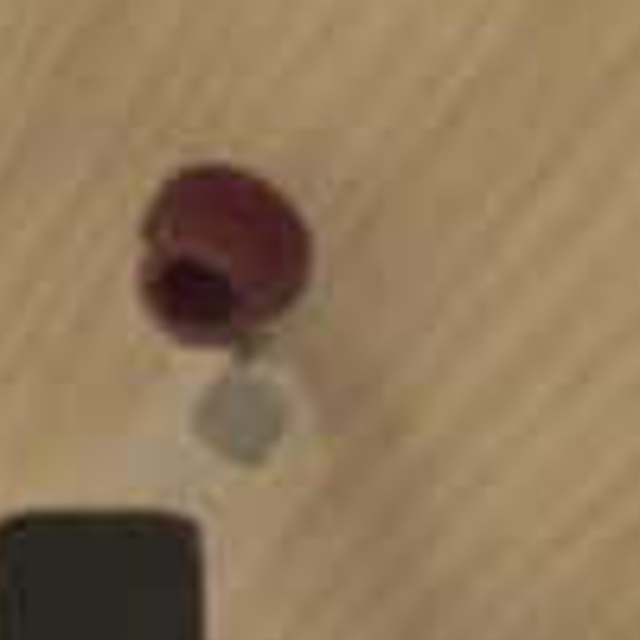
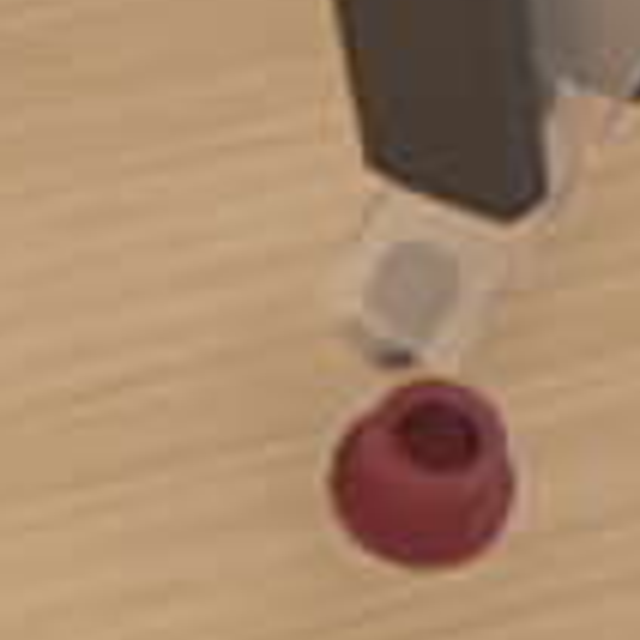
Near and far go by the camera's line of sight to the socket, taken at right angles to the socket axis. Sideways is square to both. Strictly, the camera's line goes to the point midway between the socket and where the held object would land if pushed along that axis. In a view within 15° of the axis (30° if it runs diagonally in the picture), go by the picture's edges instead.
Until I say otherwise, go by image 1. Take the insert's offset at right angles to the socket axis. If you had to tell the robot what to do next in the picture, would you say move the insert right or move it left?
I'd say move it left.

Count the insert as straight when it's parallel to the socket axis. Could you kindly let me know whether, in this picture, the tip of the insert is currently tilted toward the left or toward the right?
The tip is tilted toward the right.

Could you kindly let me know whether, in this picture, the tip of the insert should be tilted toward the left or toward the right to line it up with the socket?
The tip should be tilted toward the left.

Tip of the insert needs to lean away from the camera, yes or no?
Yes

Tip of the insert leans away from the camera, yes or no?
No
